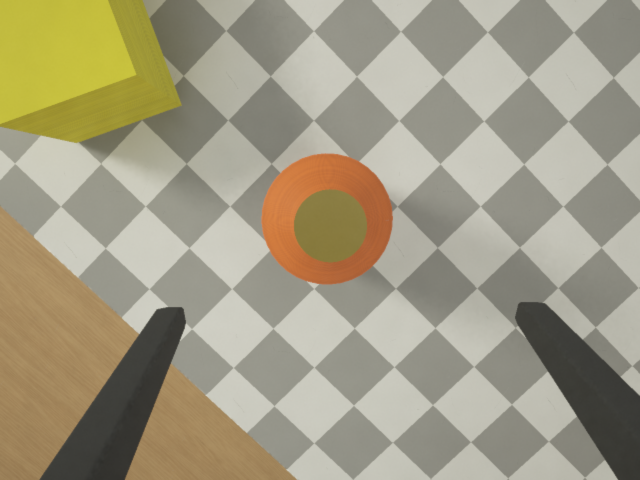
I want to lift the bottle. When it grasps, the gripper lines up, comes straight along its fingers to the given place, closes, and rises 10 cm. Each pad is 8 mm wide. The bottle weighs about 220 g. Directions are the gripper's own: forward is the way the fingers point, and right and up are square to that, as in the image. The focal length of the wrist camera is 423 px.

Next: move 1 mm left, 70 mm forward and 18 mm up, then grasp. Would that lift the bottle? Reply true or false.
false
